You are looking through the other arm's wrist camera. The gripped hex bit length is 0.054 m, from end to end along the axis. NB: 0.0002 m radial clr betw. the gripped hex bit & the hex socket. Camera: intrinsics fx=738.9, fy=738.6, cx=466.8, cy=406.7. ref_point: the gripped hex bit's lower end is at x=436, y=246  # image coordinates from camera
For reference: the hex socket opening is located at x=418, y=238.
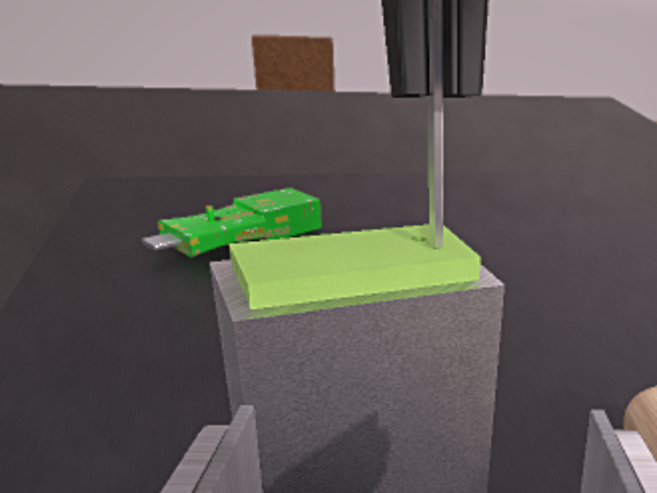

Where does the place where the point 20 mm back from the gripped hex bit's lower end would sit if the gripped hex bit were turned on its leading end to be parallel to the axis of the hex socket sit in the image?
x=439, y=151

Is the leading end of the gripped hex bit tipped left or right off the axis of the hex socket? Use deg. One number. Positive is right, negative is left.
2

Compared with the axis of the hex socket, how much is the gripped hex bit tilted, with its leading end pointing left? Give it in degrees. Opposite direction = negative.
-2

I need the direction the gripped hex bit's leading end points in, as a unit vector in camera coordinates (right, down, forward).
[-0.02, 0.82, 0.57]

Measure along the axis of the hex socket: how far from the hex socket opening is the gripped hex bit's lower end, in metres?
0.0002 m

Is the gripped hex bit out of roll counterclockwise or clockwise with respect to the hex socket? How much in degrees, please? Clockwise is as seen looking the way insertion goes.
Hard to tell from this view: probably between 25° clockwise and 38° counterclockwise. A closer look or another angle would help.

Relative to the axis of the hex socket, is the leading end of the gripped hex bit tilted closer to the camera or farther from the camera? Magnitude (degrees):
2° farther

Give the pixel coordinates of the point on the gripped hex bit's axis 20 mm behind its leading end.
x=436, y=151

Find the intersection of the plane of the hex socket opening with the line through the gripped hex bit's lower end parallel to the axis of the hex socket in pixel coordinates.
x=436, y=247

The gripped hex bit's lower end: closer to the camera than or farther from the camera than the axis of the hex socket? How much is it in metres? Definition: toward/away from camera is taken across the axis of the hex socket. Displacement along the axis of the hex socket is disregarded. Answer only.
0.0051 m closer

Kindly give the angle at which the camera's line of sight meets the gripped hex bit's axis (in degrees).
68

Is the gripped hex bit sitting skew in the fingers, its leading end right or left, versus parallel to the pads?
right
